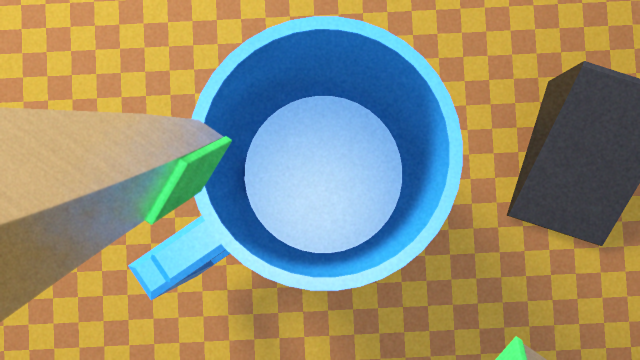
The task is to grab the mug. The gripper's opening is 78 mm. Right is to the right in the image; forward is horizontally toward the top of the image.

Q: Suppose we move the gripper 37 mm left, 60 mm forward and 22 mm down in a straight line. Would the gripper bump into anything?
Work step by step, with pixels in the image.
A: Path of the gripper's tip: (355, 261) to (214, 33)
Height above the table: 125 mm to 102 mm
Nothing is in the way.
Answer: No
